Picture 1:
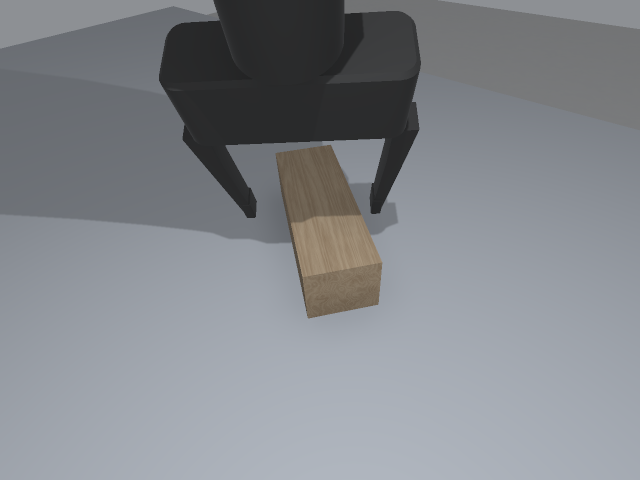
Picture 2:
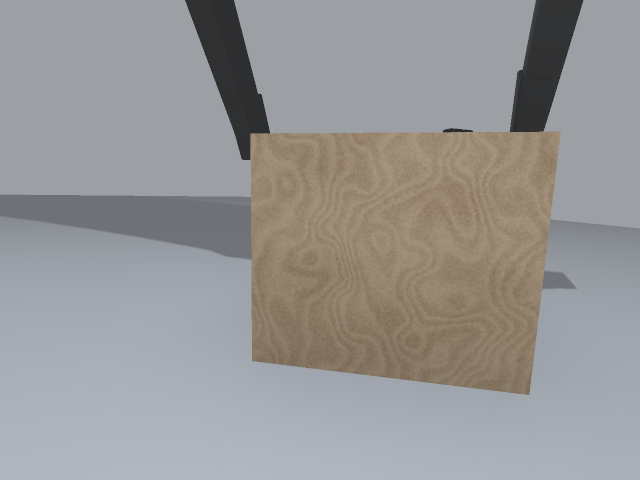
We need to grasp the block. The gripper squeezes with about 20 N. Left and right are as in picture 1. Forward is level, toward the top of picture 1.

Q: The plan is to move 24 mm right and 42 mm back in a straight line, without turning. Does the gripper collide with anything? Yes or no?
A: No
